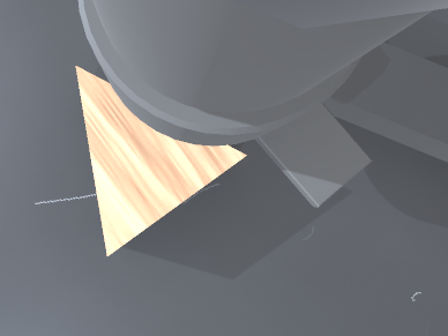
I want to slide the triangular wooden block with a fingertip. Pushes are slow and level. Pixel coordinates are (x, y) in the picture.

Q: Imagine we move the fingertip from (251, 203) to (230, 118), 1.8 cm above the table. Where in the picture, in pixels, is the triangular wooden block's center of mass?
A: (144, 161)

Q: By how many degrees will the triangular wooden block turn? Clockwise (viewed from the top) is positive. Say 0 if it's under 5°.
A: -32
